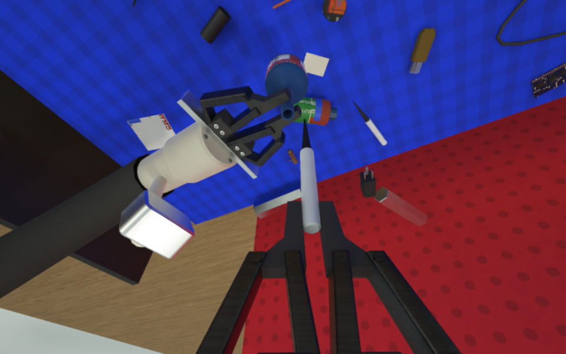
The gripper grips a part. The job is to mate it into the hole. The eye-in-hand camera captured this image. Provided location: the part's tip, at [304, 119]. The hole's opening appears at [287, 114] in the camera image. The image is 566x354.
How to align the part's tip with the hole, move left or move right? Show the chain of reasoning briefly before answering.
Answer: Tip at [304, 119], hole at [287, 114]
Gap along the axis ≈ 8.5 mm
Pushed straight in, it lands at [303, 114]
Its miss has a component of 16.0 px right
Scale that way ≈ 1.24 px/mm
Offset = 16.0 / 1.24 = 12.9 mm
Answer: Left

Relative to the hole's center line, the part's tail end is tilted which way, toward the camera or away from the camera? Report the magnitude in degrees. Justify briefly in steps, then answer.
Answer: Tip at [304, 119]
50 mm back along its center line: [307, 159]
If it were straight, that would be at [310, 160]
The difference has a component of 1.3 px toward the camera
At about 1.21 px/mm, that's 1.3 / 1.21 = 1.1 mm
Its tail end leans asin(1.1 / 50) = 1° that way, so its tip points away from the camera
Answer: Toward, 1 degree

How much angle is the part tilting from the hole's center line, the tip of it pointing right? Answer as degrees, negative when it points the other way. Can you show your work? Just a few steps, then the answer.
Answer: Tip at [304, 119]
50 mm back along its center line: [307, 159]
If it were straight, that would be at [310, 160]
The difference has a component of 3.0 px left
At about 1.59 px/mm, that's 3.0 / 1.59 = 1.9 mm
Its tail end leans asin(1.9 / 50) = 2° that way, so its tip points right
Answer: 2

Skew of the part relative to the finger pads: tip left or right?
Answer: Right
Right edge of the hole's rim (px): [292, 113]
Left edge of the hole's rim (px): [282, 114]
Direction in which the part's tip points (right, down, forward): [0.03, -0.68, 0.73]
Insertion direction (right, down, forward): [-0.01, -0.70, 0.72]
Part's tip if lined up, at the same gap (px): [288, 119]
